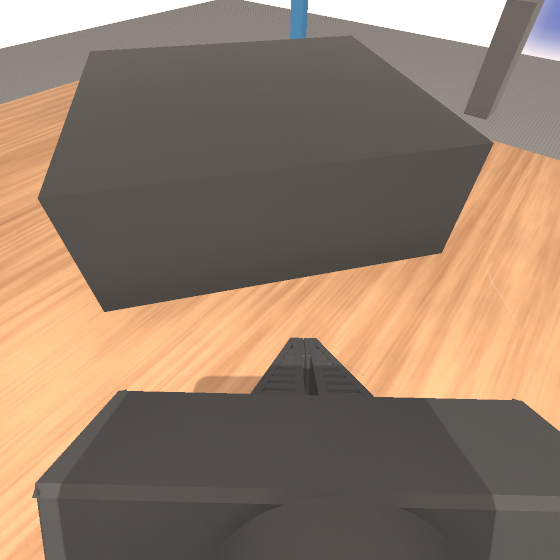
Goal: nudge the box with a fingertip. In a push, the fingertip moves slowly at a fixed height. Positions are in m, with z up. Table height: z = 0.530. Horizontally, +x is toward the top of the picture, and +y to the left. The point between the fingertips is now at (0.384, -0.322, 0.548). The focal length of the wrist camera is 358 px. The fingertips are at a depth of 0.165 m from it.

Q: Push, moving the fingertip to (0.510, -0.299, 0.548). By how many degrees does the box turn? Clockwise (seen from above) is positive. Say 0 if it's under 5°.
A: 0

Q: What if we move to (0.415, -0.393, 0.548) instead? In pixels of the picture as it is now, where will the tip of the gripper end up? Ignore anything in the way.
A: (435, 303)

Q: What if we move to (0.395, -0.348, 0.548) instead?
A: (354, 337)
